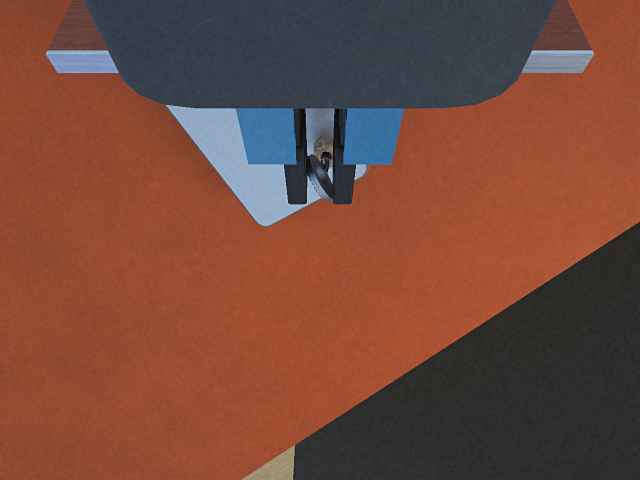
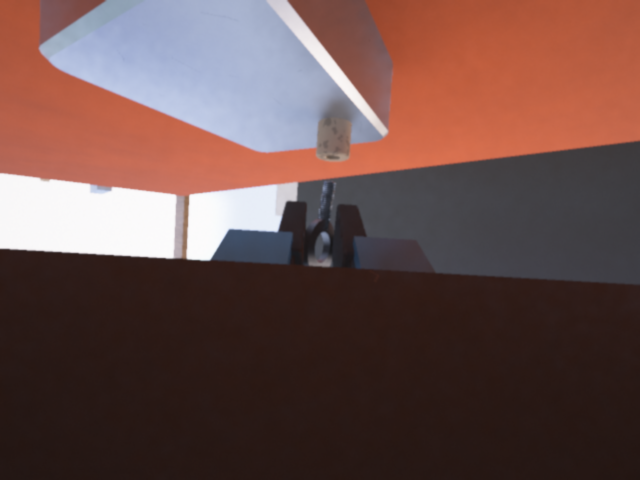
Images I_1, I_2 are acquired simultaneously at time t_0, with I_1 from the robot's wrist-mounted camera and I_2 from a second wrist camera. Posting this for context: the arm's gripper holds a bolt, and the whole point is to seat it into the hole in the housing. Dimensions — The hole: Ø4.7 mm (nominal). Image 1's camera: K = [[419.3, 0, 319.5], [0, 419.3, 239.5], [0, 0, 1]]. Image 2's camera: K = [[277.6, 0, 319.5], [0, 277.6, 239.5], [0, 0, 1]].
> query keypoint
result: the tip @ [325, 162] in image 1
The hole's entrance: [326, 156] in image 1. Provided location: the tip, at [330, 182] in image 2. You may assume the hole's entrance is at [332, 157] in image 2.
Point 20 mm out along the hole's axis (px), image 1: [327, 176]
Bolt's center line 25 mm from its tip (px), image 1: [318, 182]
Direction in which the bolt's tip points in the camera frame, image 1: [0.11, -0.44, 0.89]
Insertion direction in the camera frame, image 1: [0.00, -0.54, 0.84]
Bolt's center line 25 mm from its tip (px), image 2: [317, 260]
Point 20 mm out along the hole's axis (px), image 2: [328, 220]
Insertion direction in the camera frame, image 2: [0.06, -1.00, -0.04]
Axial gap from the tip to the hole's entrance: 8.1 mm
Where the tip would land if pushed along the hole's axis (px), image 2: [331, 156]
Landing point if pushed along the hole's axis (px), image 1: [325, 154]
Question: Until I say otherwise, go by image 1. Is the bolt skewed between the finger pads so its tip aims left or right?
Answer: Right
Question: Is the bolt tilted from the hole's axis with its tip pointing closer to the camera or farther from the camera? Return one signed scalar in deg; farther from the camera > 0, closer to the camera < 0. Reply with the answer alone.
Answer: +7
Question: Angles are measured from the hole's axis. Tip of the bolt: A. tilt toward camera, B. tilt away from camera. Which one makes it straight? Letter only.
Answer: A
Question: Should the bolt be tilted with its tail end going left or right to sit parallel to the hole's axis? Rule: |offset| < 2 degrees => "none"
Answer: Right
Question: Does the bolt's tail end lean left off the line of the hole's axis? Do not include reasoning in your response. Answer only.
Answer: Yes
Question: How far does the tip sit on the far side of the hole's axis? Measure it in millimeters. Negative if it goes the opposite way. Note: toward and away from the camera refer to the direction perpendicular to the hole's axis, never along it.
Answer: -1.0
